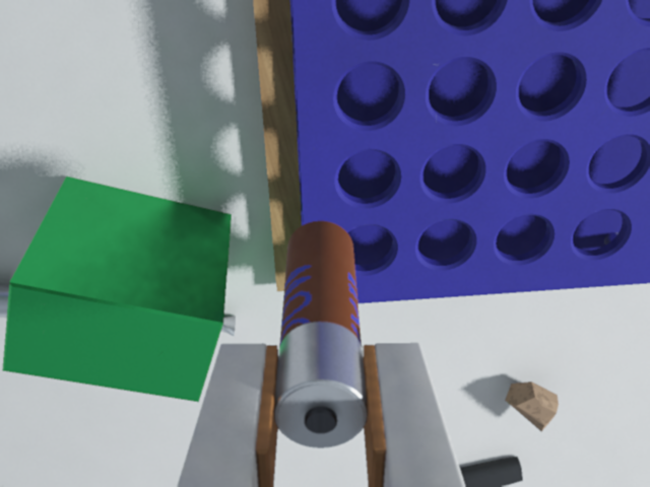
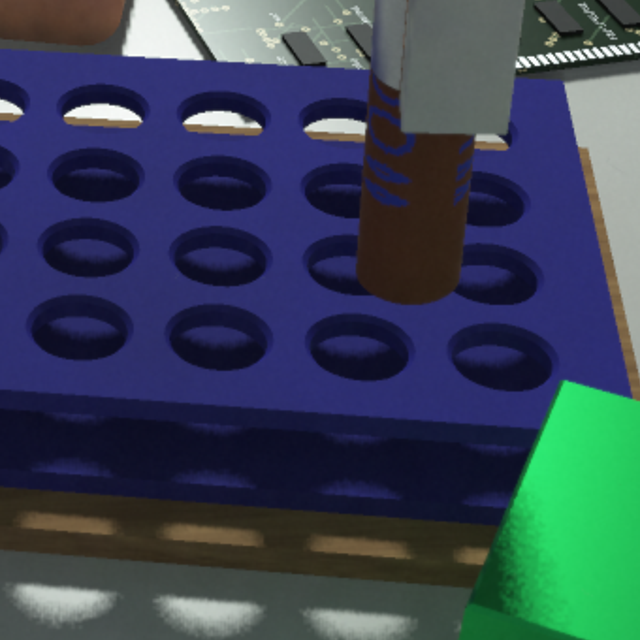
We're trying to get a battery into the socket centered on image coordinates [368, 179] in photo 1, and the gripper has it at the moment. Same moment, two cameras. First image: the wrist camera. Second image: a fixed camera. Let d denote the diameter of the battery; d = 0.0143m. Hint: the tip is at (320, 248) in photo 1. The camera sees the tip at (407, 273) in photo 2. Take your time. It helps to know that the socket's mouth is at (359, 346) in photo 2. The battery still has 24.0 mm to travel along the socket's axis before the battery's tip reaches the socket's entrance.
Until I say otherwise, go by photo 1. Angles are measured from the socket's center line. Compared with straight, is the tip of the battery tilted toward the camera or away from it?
The tip is tilted 4.2° away from the camera.
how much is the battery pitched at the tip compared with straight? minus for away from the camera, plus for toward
-4.2°
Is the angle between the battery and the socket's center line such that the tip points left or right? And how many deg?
right, 3.5°
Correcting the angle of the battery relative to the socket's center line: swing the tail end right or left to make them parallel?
right
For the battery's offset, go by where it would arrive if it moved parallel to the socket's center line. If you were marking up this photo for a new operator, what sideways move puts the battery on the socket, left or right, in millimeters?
Right, 14 mm
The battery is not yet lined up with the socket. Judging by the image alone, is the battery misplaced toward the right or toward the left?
Toward the left
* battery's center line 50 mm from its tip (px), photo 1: (320, 417)
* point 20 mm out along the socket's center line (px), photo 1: (380, 222)
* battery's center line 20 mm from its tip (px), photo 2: (417, 159)
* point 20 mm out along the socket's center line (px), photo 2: (375, 239)
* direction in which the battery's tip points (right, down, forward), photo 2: [0.08, 0.76, 0.65]
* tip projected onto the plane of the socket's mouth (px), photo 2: (386, 405)
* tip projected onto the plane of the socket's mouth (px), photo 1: (313, 194)
